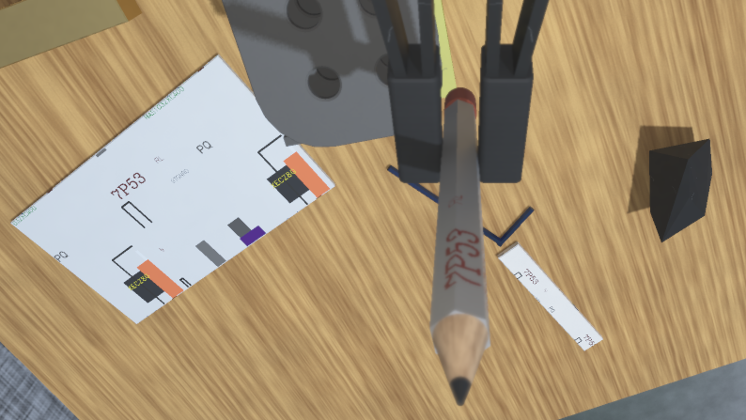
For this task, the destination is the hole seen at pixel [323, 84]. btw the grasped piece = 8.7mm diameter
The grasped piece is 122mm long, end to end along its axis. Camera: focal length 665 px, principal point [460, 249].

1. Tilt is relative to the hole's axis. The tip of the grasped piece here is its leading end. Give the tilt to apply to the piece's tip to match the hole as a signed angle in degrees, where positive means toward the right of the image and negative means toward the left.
-4°
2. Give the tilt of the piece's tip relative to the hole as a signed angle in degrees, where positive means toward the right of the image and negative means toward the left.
+4°
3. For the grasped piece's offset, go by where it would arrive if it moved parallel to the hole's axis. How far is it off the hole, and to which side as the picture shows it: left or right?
38.8 mm to the right
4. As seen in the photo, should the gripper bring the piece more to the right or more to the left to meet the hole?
It should bring it more to the left.
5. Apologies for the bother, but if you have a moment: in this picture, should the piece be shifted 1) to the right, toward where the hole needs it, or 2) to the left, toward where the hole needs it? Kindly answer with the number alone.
2
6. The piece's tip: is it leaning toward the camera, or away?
away
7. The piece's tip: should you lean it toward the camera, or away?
toward
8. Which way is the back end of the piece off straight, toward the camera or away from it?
Toward the camera, by 2°.
